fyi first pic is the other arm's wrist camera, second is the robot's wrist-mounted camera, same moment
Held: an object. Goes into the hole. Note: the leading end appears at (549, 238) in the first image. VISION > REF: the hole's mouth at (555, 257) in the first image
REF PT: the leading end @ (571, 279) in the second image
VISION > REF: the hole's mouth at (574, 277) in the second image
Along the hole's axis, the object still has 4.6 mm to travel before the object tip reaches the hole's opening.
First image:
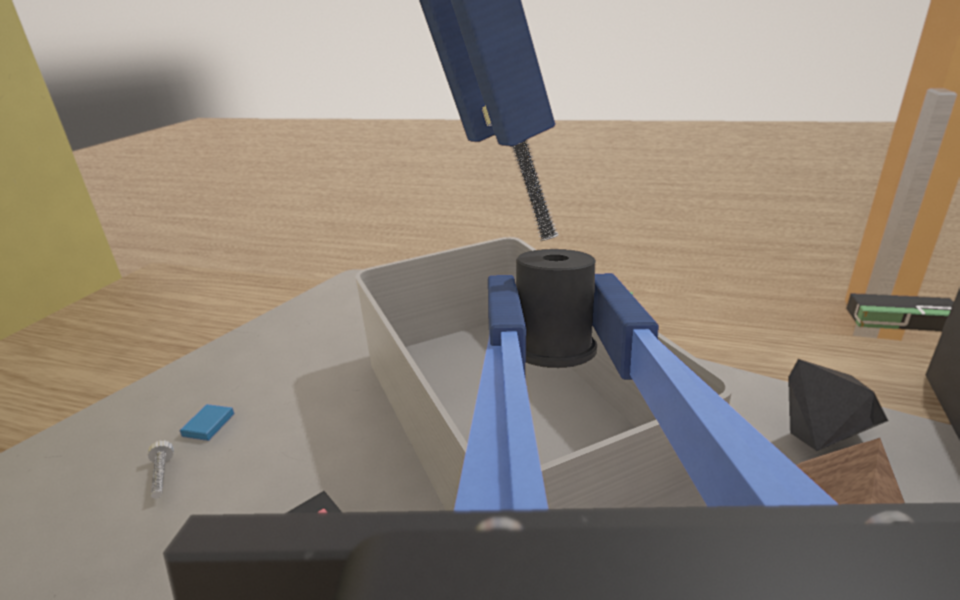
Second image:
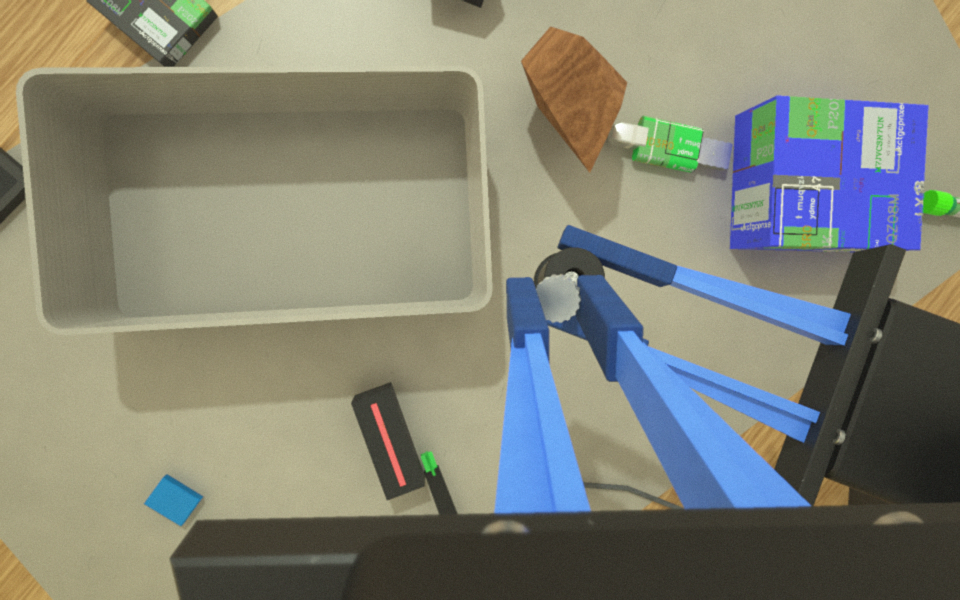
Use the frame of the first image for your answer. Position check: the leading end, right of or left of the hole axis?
left
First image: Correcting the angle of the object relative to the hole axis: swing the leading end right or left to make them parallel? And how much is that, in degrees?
19° left
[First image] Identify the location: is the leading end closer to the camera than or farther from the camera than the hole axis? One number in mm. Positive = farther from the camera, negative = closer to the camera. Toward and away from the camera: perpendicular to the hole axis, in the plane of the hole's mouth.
1
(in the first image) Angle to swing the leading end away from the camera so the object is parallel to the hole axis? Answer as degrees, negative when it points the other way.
7
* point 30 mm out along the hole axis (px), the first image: (558, 130)
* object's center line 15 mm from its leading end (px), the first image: (530, 179)
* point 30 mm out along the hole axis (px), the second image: (592, 268)
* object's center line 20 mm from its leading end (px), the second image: (563, 290)
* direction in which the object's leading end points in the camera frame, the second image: [0.27, -0.19, 0.95]
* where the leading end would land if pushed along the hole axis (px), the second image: (569, 280)
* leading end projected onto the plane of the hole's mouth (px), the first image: (549, 256)
